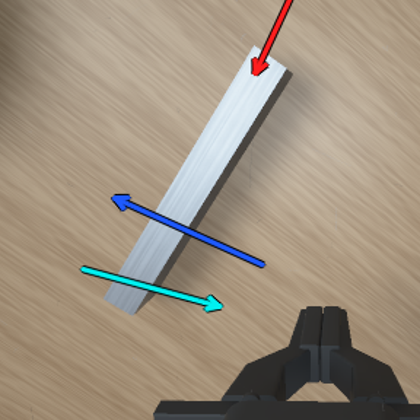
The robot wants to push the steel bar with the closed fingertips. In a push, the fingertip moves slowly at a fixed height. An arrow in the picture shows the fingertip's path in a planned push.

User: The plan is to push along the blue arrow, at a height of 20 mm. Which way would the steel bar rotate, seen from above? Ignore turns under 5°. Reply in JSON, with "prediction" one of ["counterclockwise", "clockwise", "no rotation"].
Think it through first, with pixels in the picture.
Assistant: The push goes from (262, 264) to (115, 198).
In the picture, it goes mostly left.
The center of mass is at (197, 186). Projected to the push's height, it's at (193, 189).
The push's line passes below the center of mass.
Pushing left, below the center of mass, turns it clockwise.
Answer: {"prediction": "clockwise"}
